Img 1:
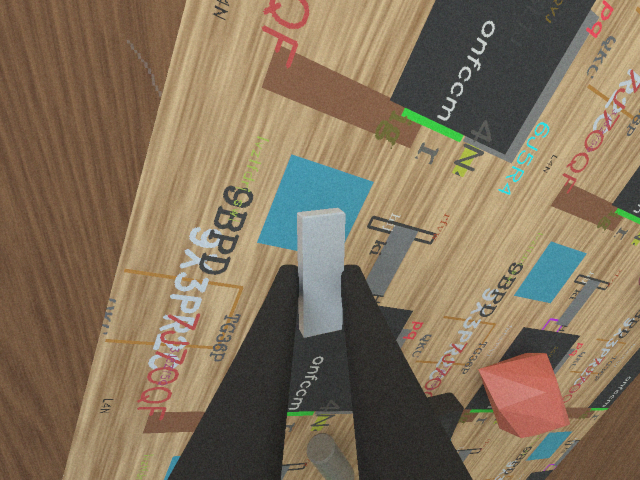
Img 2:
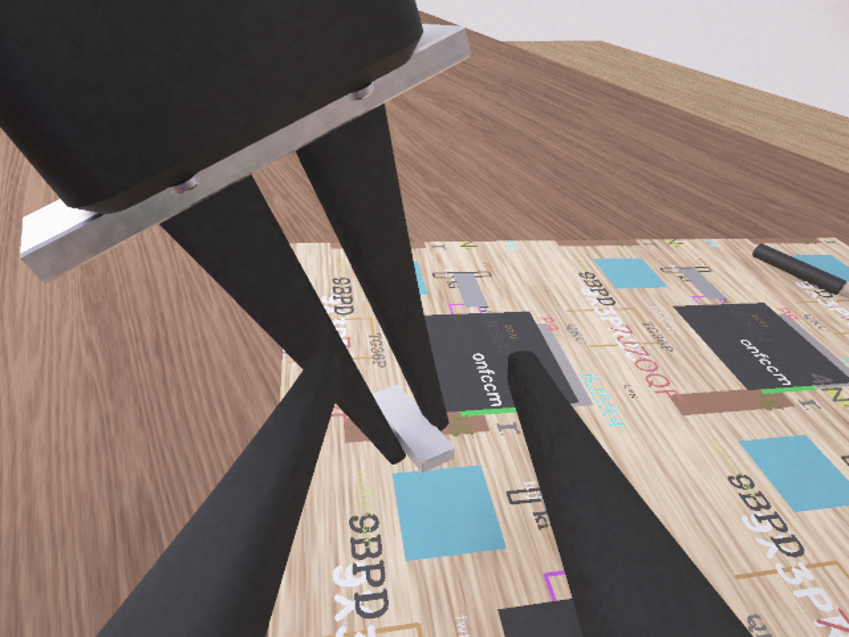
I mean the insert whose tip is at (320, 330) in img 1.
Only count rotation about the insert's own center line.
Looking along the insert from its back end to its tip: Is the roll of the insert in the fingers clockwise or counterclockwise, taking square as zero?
Counterclockwise
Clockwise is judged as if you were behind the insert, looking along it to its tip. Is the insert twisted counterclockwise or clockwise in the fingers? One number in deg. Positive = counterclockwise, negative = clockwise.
20
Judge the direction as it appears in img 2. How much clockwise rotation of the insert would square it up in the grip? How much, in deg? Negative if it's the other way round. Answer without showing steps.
-20
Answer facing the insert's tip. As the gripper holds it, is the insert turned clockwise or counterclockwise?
Clockwise
